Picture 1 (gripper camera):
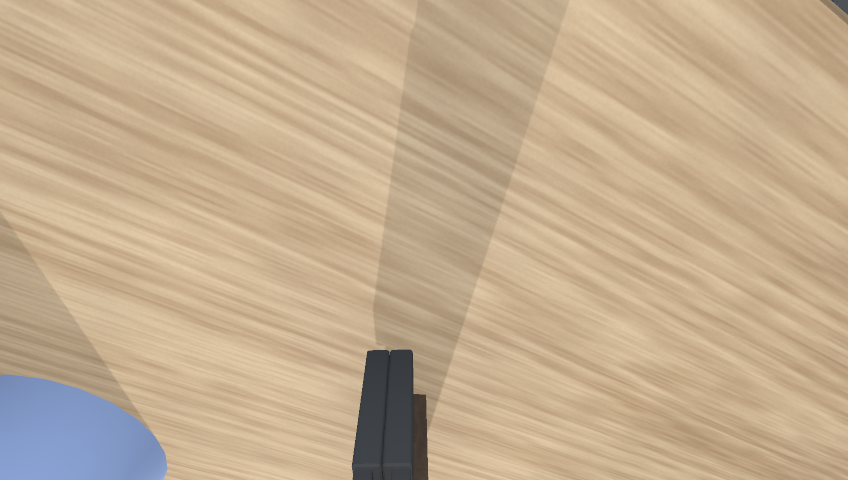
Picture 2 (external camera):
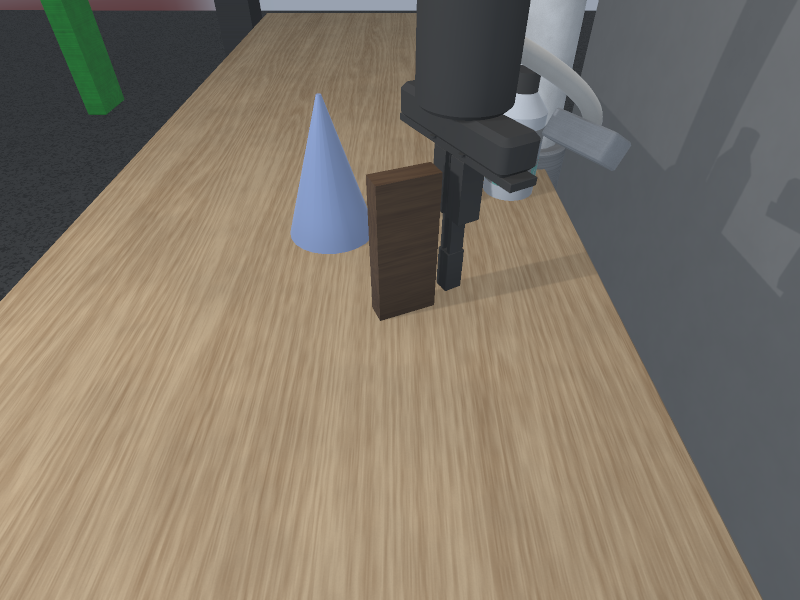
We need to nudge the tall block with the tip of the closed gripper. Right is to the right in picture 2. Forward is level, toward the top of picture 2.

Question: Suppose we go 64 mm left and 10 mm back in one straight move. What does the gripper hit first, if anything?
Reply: The tall block
